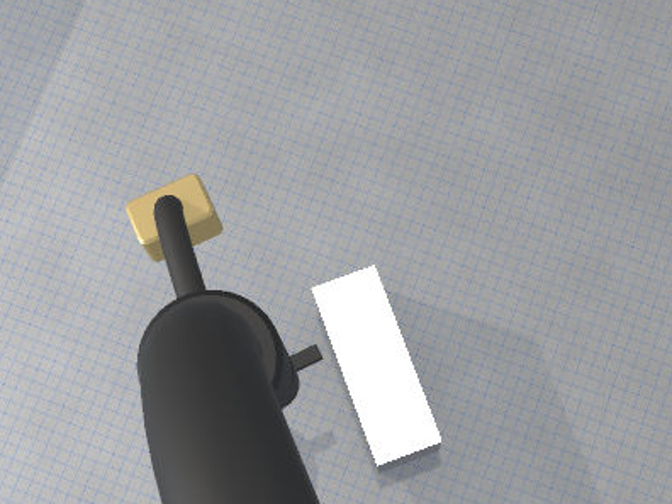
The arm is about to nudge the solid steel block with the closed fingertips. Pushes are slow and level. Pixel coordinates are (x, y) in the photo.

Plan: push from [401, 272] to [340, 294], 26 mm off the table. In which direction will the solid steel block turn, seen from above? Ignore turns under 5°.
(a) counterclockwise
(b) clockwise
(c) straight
a
